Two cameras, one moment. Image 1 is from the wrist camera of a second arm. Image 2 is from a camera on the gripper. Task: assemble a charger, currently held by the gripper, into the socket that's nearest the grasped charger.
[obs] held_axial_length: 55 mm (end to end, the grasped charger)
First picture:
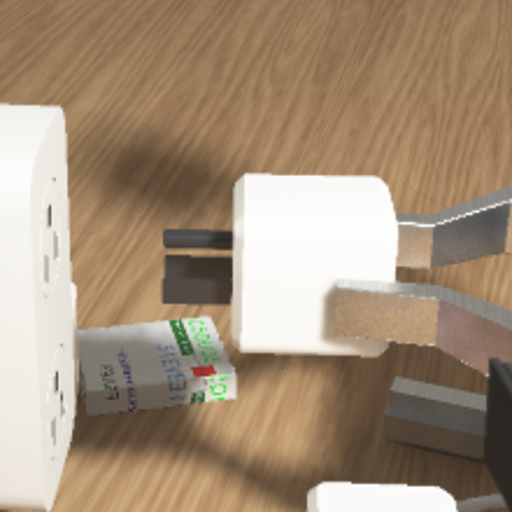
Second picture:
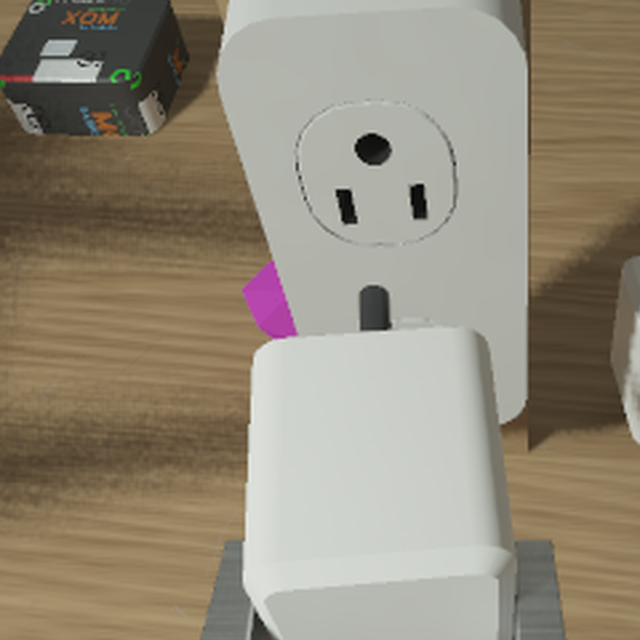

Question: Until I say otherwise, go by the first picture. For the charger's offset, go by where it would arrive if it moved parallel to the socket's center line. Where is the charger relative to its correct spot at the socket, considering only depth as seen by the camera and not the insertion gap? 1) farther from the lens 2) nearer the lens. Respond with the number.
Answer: 1

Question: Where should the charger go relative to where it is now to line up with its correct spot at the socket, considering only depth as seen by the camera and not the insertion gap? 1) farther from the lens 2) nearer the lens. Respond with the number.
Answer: 2

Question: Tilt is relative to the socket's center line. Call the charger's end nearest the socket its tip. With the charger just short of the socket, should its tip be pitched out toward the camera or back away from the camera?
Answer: Back away from the camera

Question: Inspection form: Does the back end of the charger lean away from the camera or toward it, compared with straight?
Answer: The back end leans 2.7° away from the camera.

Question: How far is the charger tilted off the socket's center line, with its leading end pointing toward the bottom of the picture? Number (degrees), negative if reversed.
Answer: 1.3

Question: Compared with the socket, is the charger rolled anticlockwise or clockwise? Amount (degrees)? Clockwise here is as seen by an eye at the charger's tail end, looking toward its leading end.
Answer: 2.1 degrees clockwise
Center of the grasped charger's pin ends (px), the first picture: (163, 260)
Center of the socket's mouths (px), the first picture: (50, 237)
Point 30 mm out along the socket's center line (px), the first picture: (171, 243)
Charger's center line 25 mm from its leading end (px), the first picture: (265, 262)
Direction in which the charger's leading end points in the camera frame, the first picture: [-1.00, -0.02, 0.04]
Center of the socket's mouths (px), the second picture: (378, 180)
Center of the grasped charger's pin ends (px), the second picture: (378, 321)
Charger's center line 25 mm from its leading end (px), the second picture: (384, 448)
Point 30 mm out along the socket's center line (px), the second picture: (375, 310)
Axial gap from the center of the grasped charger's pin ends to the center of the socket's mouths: 27.9 mm
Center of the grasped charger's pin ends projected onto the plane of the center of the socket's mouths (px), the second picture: (381, 202)
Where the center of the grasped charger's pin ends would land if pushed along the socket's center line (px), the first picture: (50, 254)
